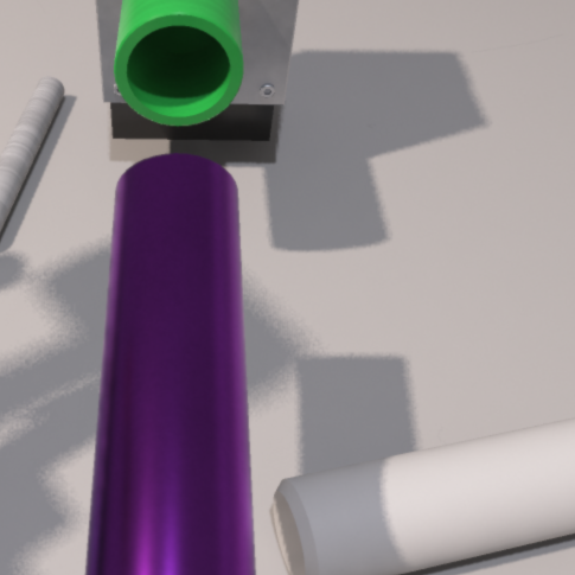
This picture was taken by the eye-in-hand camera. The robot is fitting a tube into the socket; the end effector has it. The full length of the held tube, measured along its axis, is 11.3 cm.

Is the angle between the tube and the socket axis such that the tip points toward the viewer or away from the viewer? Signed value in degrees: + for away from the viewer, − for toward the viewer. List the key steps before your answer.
If it were straight, the tube would be seen about 42° from end-on
It's seen about 50° from end-on
Its tail end leans 50 - 42 = 8° away from the viewer, so its tip points toward the viewer
So: -8

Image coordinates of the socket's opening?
[178, 73]

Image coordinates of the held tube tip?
[176, 196]

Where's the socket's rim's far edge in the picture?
[177, 116]

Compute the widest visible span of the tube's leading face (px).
123 px

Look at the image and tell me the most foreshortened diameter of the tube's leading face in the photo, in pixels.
80 px

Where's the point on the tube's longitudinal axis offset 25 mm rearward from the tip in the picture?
[174, 318]

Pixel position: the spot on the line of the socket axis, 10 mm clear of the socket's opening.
[177, 100]

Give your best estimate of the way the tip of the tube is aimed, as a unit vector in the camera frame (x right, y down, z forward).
[0.02, -0.83, 0.56]

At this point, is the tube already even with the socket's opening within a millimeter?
No

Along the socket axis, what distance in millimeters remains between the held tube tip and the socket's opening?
39.1 mm

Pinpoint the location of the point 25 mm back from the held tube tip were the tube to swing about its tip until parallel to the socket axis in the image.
[174, 305]

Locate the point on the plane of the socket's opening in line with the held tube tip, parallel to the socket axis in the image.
[179, 73]
